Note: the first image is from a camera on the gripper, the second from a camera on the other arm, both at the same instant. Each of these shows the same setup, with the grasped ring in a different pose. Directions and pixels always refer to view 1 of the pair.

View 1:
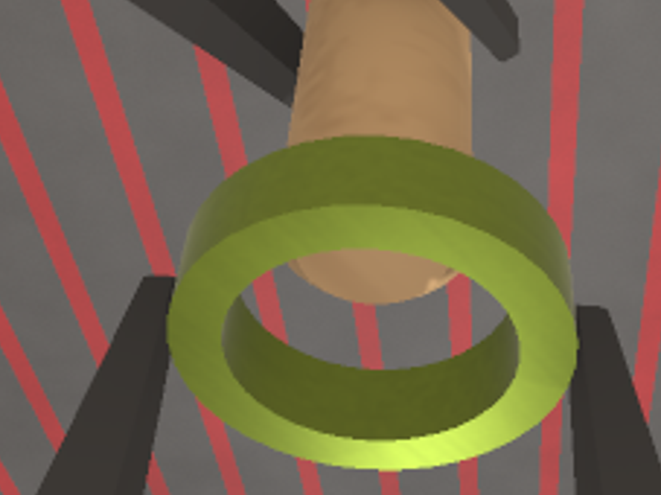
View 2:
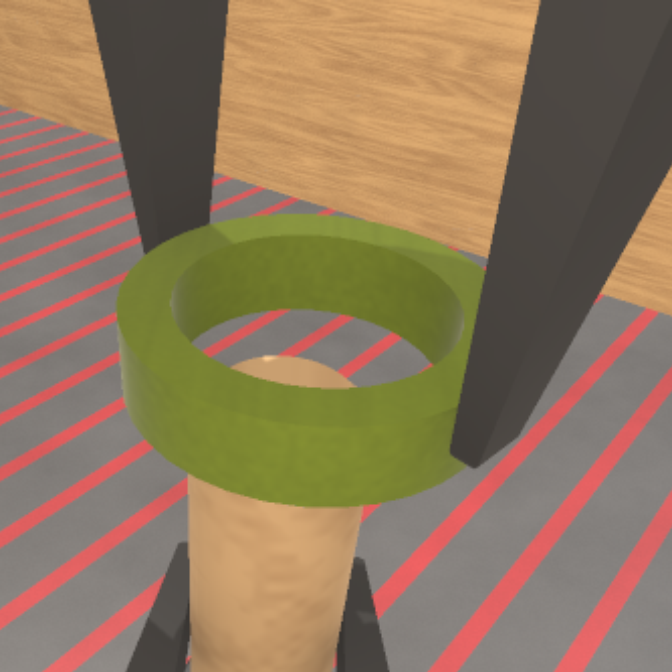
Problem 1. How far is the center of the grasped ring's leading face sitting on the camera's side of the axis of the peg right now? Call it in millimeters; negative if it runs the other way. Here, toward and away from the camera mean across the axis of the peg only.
-3.6
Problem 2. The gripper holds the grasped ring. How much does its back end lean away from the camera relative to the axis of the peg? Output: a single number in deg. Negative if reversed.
0.0

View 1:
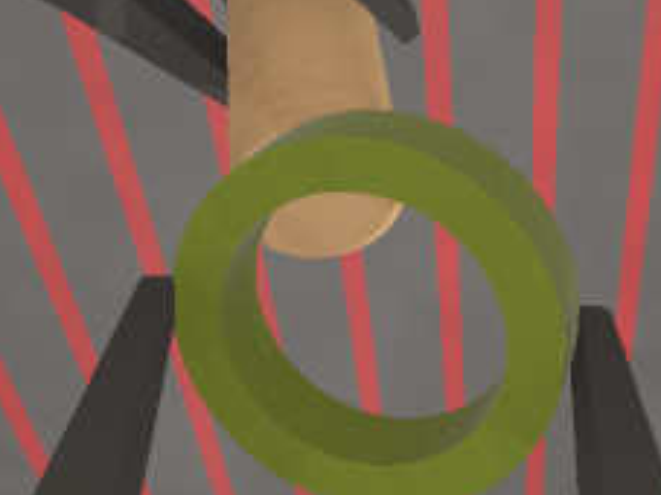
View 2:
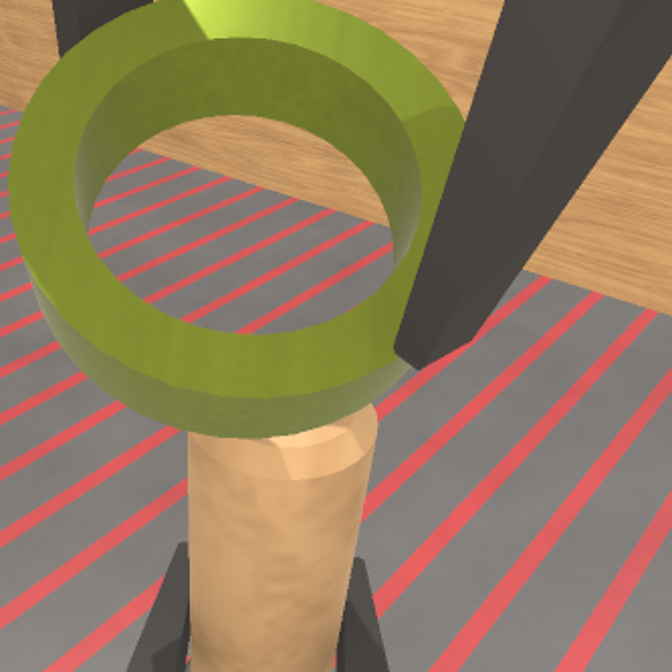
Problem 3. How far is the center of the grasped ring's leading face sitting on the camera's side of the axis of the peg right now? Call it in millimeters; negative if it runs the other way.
0.6
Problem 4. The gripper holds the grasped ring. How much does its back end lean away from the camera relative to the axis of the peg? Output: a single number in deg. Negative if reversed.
-23.0
